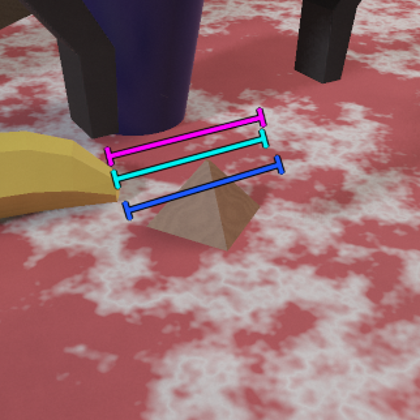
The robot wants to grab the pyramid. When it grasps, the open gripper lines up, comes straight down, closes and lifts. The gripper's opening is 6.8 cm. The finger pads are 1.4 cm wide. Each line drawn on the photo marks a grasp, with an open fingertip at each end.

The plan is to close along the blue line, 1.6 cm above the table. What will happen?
It slips out of the fingers as they lift.
